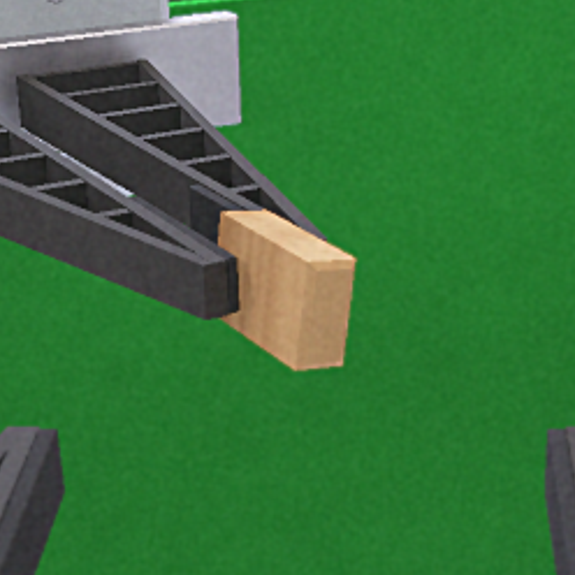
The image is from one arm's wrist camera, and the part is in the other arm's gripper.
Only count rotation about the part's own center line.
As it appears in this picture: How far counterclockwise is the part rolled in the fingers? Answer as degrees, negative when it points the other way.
-8.6

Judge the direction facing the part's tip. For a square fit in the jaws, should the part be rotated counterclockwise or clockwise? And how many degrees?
counterclockwise, 8.6 degrees

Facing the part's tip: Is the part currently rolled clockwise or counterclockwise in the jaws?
clockwise
